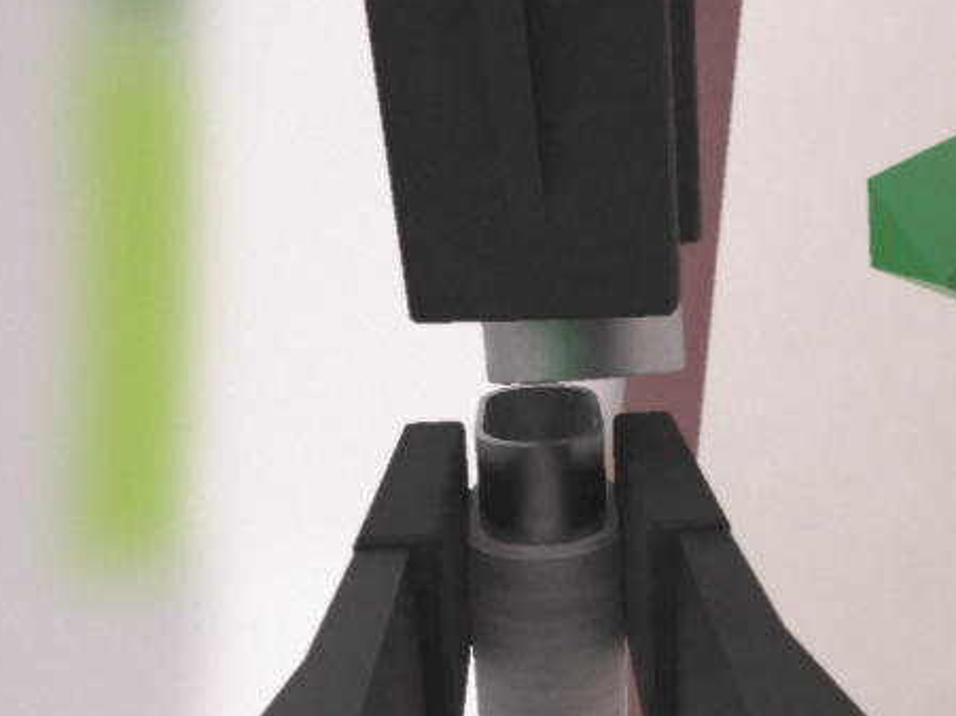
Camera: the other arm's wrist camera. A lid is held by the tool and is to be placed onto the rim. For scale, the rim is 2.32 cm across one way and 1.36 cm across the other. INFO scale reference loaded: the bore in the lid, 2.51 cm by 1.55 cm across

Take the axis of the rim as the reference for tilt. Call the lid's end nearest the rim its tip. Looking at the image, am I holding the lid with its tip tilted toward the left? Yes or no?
No

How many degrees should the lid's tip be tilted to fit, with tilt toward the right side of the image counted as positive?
-2.8°

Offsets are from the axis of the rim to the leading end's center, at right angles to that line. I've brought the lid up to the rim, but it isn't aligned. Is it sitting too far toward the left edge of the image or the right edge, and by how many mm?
The right edge, 5.2 mm

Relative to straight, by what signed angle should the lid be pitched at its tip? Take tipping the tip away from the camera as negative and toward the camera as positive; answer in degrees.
-11.7°

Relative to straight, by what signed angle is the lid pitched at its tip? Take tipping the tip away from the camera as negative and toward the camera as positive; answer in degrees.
+11.7°

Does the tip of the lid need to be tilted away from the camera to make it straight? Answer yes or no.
yes
